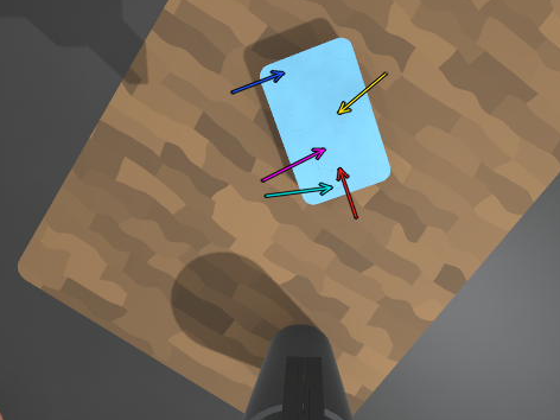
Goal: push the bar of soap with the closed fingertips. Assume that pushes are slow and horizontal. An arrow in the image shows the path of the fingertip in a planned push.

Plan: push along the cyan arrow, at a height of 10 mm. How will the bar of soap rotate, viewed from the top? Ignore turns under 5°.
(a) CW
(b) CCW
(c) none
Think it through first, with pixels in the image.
The push goes from (266, 196) to (330, 187).
In the image, it goes mostly right.
The center of mass is at (325, 124).
The push's line passes below the center of mass.
Pushing right, below the center of mass, turns it counterclockwise.
Answer: b
